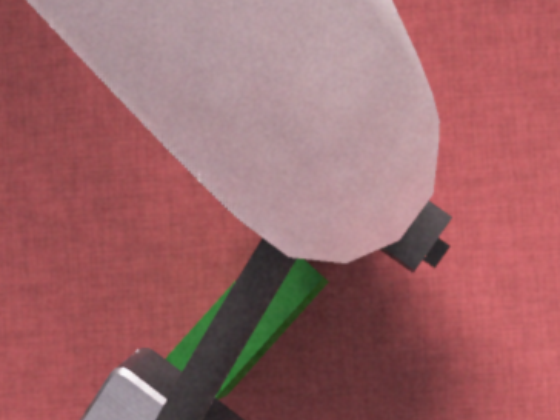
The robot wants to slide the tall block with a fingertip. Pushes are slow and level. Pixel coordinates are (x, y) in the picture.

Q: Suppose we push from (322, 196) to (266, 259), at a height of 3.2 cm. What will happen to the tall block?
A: It slides, and turns counterclockwise by about 5° (seen from above).
